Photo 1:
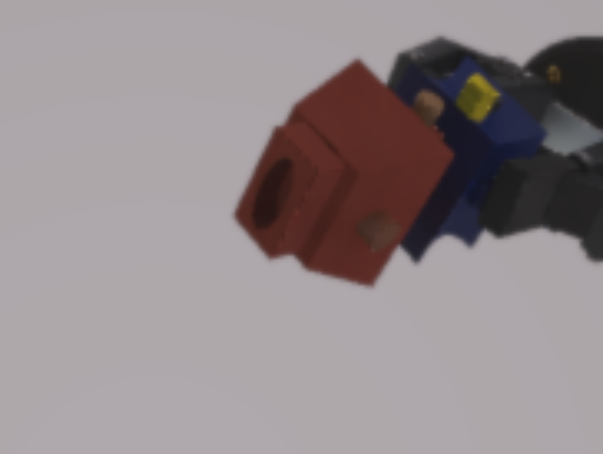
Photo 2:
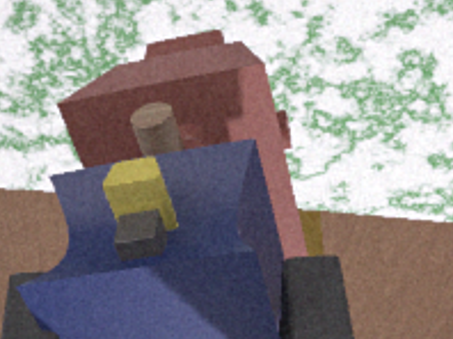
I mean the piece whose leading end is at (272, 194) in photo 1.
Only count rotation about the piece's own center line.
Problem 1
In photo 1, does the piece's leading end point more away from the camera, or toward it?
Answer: Toward
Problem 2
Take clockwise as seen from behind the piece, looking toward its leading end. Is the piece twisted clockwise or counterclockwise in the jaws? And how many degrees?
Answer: Counterclockwise, 11°
